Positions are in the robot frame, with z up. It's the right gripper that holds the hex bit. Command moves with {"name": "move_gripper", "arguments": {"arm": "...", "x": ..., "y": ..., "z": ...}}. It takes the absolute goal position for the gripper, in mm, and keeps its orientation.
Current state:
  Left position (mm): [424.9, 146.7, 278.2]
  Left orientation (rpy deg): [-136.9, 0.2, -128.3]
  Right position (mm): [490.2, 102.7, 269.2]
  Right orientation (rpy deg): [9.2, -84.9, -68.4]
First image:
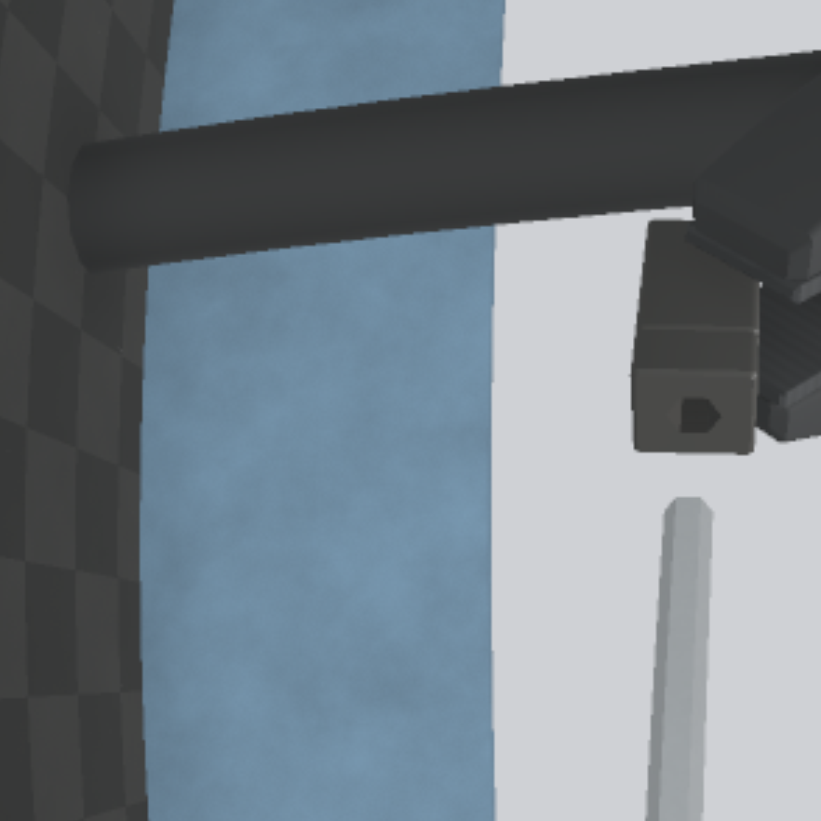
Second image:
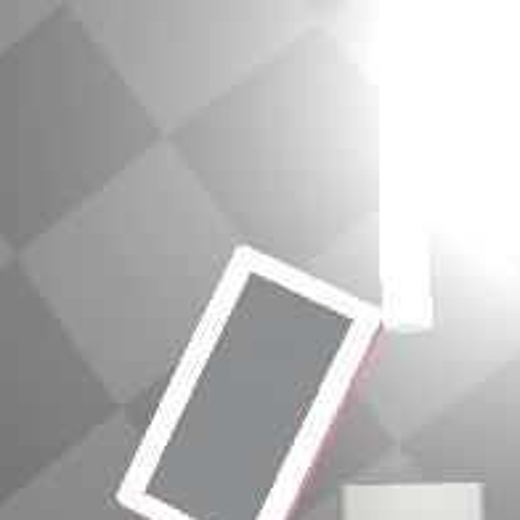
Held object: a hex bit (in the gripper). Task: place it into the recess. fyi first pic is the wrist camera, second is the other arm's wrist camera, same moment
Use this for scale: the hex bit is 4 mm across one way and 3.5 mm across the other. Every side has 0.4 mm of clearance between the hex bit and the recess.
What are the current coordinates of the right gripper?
[490.2, 102.7, 269.2]
